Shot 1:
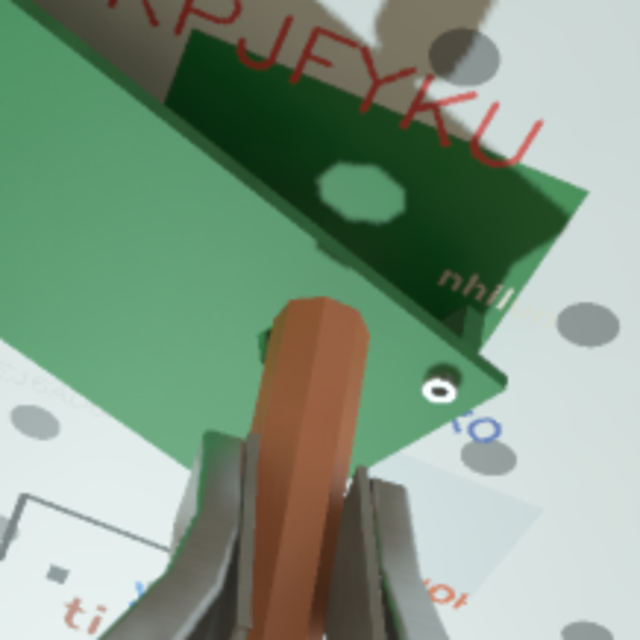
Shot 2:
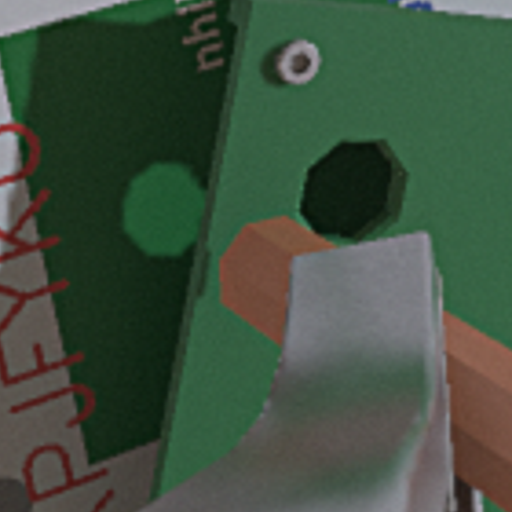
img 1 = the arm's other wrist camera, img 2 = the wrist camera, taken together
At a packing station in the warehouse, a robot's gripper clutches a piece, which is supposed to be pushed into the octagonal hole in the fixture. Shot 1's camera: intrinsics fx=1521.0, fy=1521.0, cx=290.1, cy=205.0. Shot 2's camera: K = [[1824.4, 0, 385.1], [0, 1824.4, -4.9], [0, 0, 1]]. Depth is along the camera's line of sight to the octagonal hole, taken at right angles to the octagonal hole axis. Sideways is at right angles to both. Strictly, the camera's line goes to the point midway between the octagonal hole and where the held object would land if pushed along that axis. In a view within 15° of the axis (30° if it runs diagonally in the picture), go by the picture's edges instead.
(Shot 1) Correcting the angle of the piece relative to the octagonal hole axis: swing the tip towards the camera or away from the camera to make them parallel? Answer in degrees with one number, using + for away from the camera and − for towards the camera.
4.7

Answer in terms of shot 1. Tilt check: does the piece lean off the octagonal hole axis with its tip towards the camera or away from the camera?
Towards

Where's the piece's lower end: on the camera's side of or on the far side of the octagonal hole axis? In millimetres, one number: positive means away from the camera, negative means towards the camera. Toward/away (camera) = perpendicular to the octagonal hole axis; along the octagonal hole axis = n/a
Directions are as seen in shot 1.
-12.4

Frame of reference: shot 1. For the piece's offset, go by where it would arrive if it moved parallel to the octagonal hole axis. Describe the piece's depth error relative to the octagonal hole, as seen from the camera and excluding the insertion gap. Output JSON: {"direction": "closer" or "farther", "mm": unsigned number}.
{"direction": "closer", "mm": 12.4}

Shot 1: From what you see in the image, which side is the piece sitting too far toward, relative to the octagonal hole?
The right
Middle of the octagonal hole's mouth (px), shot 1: (307, 353)
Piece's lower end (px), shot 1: (322, 324)
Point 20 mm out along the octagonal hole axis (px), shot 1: (271, 484)
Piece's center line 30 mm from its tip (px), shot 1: (279, 560)
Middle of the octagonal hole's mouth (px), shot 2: (352, 194)
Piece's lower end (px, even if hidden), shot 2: (266, 269)
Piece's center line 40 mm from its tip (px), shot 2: (496, 421)
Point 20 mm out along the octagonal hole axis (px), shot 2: (446, 270)
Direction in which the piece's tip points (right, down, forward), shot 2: [-0.49, -0.16, 0.85]
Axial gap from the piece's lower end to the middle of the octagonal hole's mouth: 6.2 mm
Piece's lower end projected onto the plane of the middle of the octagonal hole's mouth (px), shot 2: (241, 244)
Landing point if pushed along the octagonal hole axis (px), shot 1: (332, 285)

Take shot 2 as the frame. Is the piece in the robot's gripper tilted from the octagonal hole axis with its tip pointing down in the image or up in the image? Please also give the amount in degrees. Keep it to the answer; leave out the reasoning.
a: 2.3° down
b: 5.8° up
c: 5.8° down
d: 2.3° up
c

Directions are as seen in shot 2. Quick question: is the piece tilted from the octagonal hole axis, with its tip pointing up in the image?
No
